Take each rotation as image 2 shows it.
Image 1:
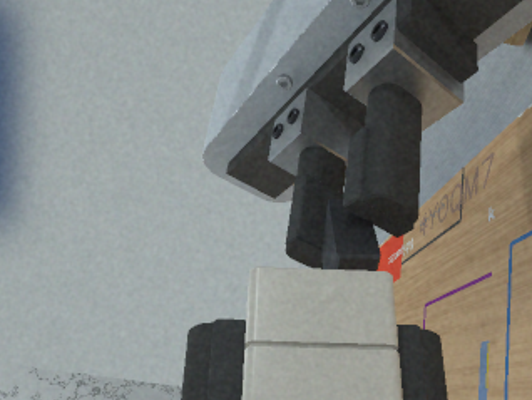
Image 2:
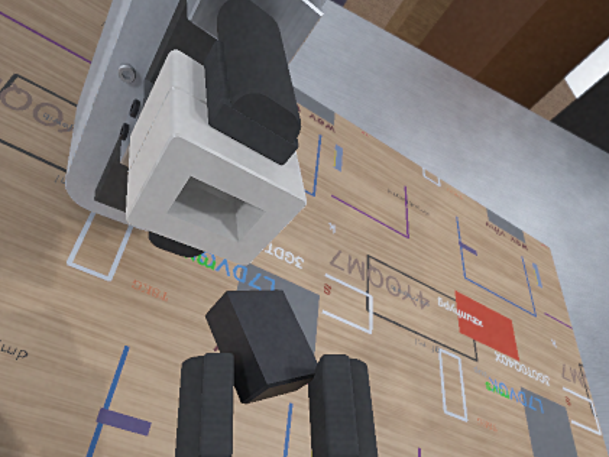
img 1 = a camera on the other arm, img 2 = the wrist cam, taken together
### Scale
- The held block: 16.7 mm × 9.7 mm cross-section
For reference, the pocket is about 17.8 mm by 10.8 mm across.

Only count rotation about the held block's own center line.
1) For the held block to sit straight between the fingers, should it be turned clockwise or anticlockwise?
Anticlockwise
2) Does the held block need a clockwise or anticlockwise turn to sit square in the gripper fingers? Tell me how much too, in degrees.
33.8° anticlockwise
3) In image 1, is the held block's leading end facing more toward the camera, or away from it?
Toward
